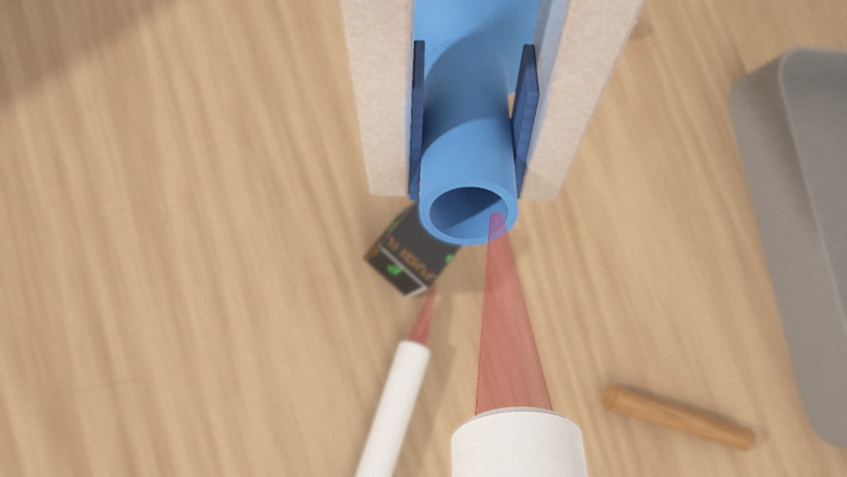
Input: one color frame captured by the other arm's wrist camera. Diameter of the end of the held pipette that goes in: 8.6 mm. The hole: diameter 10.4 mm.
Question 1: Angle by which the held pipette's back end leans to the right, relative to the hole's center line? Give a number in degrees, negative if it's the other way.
+1

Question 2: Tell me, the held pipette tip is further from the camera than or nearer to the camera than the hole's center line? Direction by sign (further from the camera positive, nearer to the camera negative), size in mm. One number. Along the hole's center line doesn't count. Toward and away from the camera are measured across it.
-2.1

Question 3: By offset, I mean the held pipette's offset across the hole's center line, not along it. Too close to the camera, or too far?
Too close.

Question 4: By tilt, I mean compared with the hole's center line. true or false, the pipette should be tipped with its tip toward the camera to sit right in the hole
false

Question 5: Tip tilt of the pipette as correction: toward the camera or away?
As correction, the tip should be tilted 2° away from the camera.
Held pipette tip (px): [496, 216]
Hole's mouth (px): [468, 213]
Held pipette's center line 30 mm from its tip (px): [516, 443]
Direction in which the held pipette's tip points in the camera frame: [-0.01, -0.79, 0.62]
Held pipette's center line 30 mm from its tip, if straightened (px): [510, 439]
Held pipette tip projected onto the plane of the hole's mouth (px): [495, 201]
